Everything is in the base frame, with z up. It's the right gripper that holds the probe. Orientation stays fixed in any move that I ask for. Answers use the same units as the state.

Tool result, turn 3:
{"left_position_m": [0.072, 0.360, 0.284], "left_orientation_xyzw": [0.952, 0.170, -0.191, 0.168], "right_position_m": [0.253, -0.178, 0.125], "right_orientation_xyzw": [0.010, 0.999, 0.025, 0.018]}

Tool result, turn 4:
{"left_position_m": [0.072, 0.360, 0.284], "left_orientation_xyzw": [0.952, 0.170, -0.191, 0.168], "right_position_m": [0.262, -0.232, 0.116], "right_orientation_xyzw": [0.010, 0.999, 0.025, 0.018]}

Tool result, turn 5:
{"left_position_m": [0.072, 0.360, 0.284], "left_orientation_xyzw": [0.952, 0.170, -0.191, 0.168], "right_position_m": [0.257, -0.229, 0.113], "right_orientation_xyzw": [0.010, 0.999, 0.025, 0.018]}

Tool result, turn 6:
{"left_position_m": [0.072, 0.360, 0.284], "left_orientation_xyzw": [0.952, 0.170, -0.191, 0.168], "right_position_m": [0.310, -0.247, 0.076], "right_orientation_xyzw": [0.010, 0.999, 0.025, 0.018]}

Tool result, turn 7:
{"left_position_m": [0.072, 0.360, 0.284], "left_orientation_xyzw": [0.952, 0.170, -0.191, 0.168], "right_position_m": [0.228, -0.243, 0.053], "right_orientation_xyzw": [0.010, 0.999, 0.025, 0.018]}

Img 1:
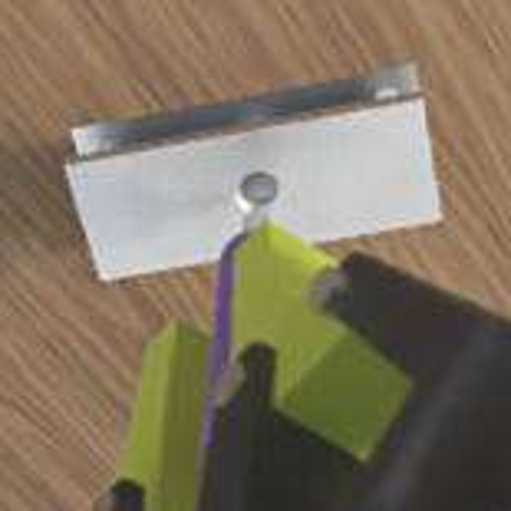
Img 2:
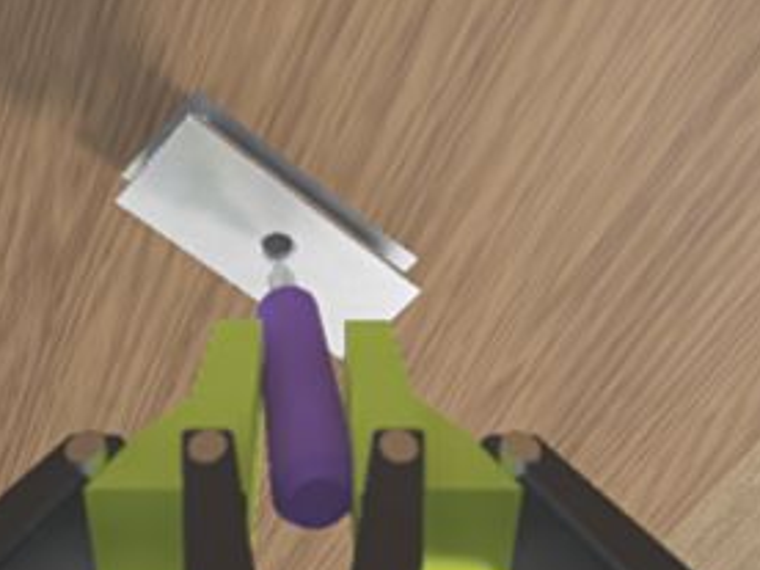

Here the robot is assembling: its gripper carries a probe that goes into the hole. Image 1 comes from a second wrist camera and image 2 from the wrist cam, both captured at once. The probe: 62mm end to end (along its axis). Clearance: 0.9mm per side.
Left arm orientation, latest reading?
[0.952, 0.170, -0.191, 0.168]
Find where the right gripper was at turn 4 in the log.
[0.262, -0.232, 0.116]
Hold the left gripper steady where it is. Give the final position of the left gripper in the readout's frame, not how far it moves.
[0.072, 0.360, 0.284]
